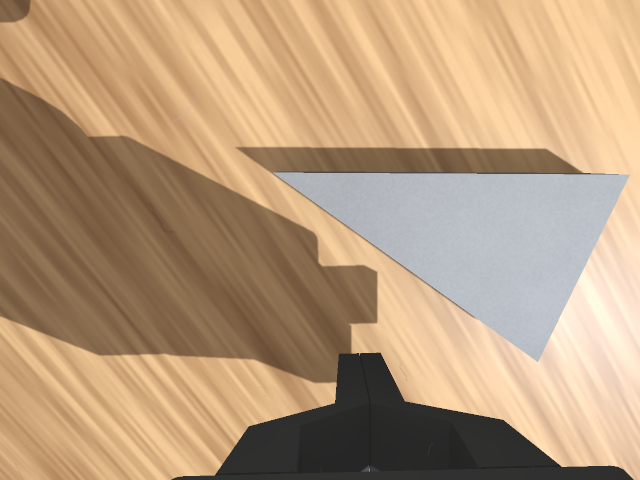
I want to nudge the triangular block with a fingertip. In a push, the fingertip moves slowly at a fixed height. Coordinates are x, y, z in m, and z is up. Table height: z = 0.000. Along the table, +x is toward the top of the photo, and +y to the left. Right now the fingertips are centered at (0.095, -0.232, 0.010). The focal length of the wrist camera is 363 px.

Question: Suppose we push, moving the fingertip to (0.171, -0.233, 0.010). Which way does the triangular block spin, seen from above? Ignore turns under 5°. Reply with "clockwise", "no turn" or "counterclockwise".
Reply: clockwise

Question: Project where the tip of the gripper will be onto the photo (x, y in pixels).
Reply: (370, 107)

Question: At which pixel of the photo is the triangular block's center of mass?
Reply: (469, 235)

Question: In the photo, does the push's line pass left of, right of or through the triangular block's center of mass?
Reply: Left of it
